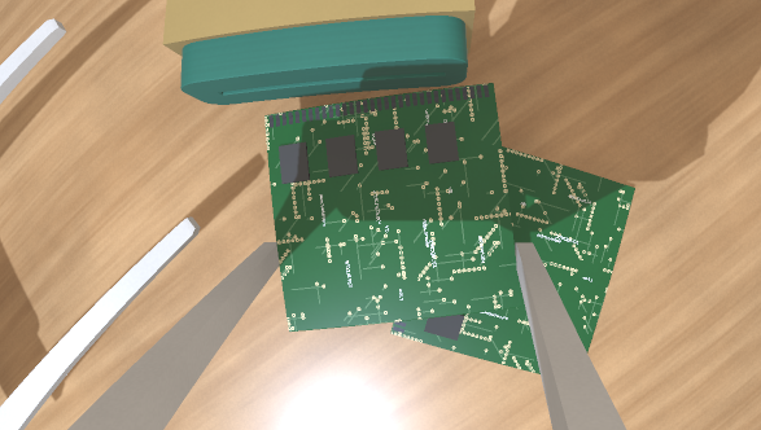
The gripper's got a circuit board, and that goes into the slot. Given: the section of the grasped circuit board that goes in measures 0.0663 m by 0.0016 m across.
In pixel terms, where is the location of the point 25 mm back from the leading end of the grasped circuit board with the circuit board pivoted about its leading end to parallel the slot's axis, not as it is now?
[379, 185]
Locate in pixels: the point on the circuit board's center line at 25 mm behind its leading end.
[385, 185]
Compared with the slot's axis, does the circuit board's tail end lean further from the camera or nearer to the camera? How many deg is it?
1° nearer
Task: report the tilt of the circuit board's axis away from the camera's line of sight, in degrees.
76
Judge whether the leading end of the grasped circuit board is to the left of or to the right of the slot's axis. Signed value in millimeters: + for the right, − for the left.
14
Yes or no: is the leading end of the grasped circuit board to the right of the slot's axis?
Yes
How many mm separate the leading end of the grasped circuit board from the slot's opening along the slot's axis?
6 mm
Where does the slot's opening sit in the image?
[328, 82]
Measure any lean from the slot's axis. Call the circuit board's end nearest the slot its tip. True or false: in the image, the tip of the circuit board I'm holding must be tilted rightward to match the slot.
True
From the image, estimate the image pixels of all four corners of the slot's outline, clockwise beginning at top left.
[219, 92], [445, 72], [445, 75], [223, 95]
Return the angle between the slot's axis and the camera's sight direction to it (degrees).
74
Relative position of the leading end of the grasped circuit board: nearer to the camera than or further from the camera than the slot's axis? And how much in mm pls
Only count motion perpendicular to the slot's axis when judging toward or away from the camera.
4 mm nearer
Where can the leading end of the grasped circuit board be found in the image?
[376, 97]
